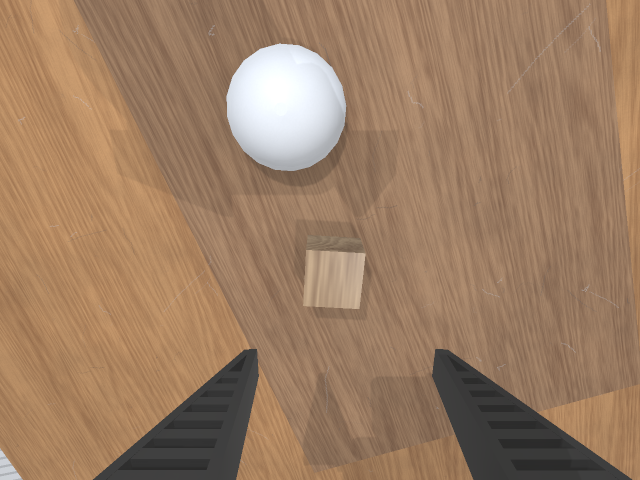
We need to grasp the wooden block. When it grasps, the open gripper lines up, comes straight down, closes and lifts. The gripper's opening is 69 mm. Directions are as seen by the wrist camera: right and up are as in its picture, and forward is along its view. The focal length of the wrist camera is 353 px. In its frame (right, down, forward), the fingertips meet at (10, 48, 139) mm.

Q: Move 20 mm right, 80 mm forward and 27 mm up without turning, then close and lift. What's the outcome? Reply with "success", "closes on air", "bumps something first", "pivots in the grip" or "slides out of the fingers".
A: bumps something first
